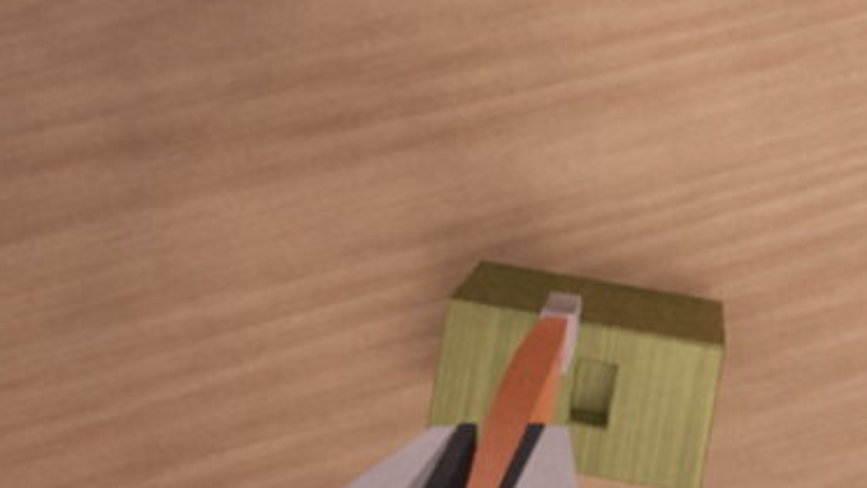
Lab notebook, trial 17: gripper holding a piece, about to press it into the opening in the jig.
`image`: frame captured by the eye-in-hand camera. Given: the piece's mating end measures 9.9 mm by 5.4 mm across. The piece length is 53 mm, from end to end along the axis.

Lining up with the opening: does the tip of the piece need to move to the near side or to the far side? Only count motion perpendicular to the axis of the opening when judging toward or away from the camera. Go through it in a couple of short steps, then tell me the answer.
Leading end at (562, 320), opening at (591, 394)
Gap along the axis ≈ 2.2 mm
Pushed straight in, it lands at (565, 315)
Its miss has a component of 66.1 px to the near side
Scale that way ≈ 5.6 px/mm
Offset = 66.1 / 5.6 = 11.8 mm
Final answer: Far side
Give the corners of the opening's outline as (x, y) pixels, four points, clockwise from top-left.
(578, 360), (615, 366), (605, 428), (567, 422)
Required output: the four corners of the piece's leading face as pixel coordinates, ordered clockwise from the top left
(552, 292), (581, 296), (573, 349), (544, 345)
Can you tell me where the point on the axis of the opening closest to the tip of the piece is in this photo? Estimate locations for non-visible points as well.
(589, 401)
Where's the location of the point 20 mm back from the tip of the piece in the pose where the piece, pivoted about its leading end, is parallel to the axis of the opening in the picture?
(539, 376)
